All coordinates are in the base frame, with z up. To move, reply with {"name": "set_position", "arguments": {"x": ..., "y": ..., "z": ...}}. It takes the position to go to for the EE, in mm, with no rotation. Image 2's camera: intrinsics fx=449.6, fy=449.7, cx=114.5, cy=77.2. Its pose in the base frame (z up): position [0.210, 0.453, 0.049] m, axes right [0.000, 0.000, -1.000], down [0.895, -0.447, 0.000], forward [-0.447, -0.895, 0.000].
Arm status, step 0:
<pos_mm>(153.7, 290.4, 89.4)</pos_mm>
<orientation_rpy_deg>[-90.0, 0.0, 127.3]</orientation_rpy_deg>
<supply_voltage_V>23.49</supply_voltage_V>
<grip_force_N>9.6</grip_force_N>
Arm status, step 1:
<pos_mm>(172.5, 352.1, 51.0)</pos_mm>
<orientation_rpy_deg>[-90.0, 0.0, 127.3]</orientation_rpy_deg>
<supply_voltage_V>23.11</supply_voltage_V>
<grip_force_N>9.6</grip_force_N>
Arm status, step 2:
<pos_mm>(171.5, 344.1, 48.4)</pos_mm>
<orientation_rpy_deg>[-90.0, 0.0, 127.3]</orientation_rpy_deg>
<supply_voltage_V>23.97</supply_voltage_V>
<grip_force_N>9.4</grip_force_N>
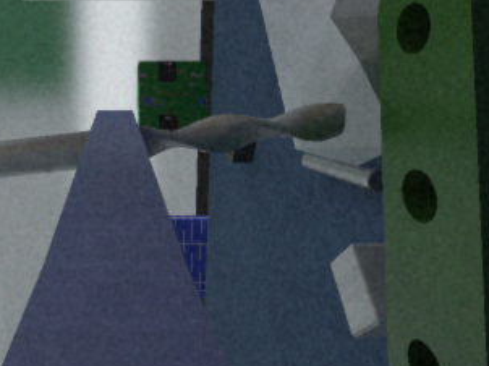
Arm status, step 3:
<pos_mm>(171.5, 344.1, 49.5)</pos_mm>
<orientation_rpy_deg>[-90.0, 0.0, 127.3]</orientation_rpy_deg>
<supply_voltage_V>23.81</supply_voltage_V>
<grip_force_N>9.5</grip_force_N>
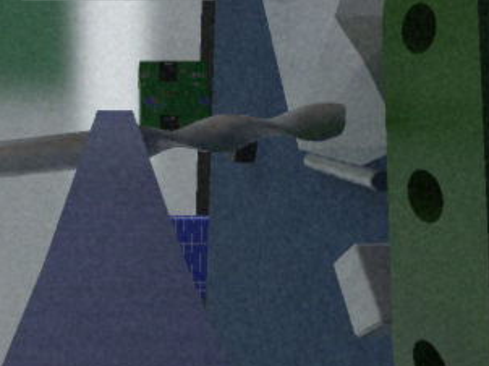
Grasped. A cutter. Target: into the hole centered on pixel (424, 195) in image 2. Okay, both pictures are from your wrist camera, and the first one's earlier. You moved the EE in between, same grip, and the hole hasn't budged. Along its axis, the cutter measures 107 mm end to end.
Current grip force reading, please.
9.5 N
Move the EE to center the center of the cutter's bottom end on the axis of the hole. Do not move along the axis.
{"name": "set_position", "arguments": {"x": 192.4, "y": 358.2, "z": 49.5}}
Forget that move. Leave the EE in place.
{"name": "set_position", "arguments": {"x": 171.5, "y": 344.1, "z": 49.5}}
